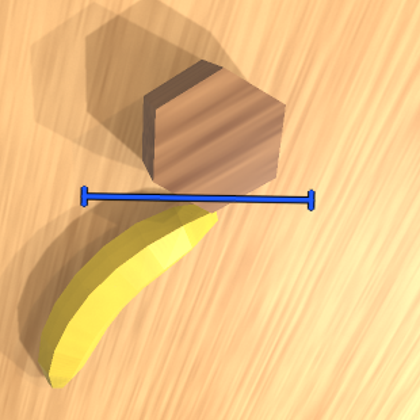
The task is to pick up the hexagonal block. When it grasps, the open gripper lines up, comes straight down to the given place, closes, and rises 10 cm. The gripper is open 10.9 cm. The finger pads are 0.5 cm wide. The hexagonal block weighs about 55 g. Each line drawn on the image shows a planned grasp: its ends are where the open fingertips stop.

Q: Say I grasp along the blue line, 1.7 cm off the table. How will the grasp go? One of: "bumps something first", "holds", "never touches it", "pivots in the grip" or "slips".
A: slips
